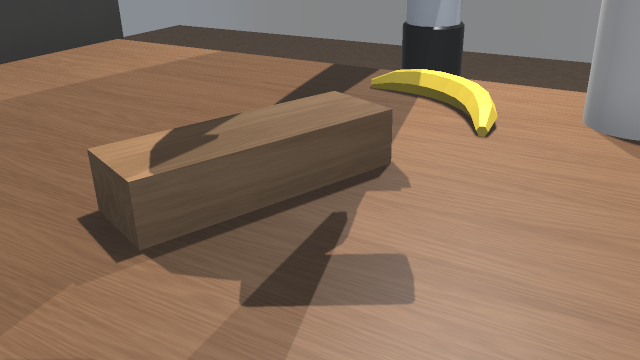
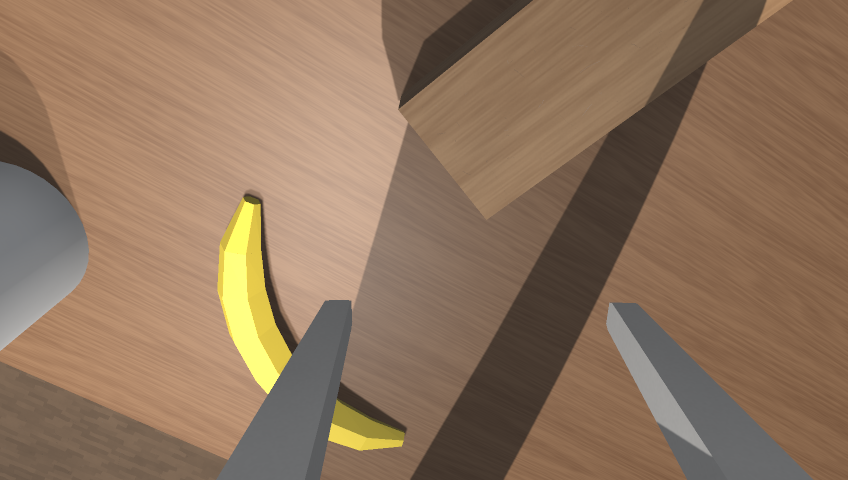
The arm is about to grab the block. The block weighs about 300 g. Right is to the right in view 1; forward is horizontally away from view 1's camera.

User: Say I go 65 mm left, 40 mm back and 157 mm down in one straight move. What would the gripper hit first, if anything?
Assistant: The block
